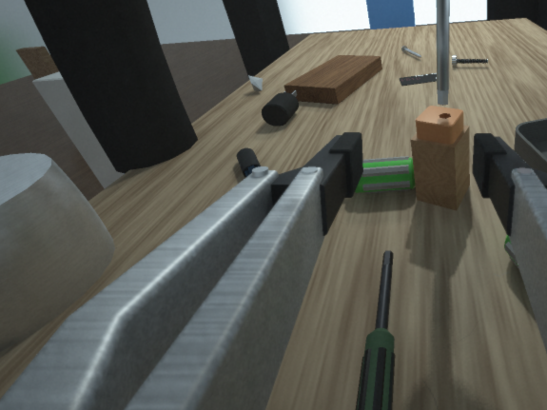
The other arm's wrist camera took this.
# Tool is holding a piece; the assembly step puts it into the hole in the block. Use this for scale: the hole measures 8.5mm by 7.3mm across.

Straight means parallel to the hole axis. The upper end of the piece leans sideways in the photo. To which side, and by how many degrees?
Right, 2°
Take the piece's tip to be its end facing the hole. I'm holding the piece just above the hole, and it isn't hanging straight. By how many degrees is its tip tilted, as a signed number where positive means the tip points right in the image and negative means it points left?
-2°
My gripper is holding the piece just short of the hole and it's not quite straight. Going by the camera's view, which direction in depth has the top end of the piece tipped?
Away from the camera
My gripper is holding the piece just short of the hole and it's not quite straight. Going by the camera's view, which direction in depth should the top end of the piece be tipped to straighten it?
Toward the camera
